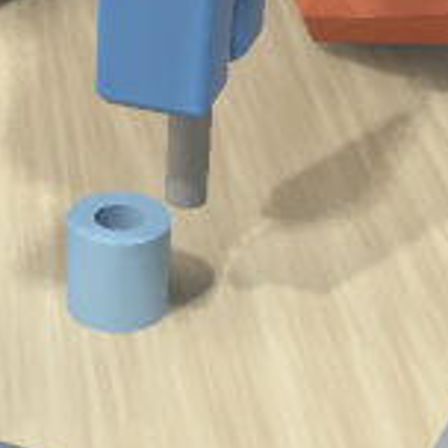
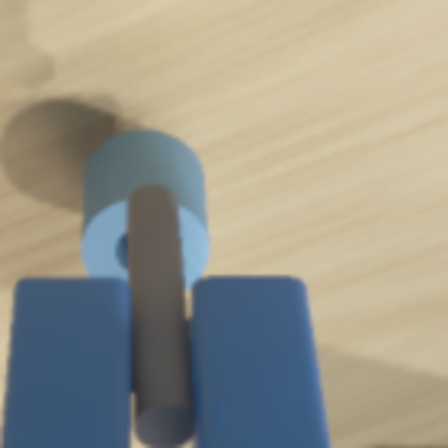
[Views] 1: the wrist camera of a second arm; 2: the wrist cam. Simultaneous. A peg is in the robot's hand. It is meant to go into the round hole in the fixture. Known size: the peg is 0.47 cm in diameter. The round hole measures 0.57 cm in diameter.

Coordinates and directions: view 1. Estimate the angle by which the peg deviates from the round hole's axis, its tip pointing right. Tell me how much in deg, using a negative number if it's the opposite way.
0
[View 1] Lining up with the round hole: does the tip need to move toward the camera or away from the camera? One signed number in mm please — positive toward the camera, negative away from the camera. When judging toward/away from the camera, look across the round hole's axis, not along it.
-2.9
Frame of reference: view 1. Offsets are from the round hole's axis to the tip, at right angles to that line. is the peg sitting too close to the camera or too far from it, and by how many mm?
too close to the camera, 2.9 mm
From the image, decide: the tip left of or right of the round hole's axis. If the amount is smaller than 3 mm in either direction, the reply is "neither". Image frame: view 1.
Right
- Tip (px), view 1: x=185, y=198
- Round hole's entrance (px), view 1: x=118, y=217
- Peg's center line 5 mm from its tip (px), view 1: x=187, y=159
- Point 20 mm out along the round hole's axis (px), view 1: x=122, y=59
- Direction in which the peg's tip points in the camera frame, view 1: [0.02, 0.83, 0.55]
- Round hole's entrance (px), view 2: x=145, y=251
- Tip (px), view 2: x=152, y=207
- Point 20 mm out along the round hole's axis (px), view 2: x=148, y=389
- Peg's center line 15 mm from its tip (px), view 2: x=158, y=308
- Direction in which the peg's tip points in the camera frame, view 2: [-0.03, -0.63, 0.78]
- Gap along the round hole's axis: 4.5 mm
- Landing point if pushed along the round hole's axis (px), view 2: x=152, y=179
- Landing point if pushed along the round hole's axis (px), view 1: x=184, y=232
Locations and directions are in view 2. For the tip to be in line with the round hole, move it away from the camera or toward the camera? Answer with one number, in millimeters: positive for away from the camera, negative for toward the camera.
8.0
